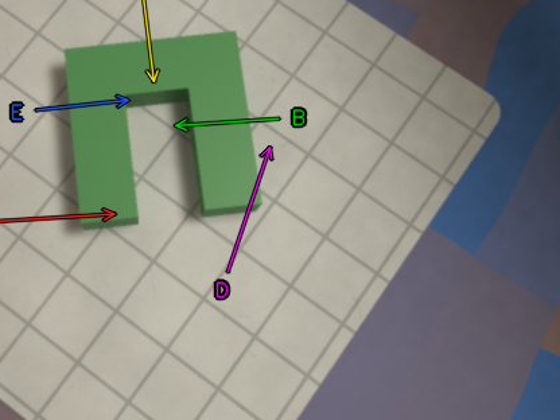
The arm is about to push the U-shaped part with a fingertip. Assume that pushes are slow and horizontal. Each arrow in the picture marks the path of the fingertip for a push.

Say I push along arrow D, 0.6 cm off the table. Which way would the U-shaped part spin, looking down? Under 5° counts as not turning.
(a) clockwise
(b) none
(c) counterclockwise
c
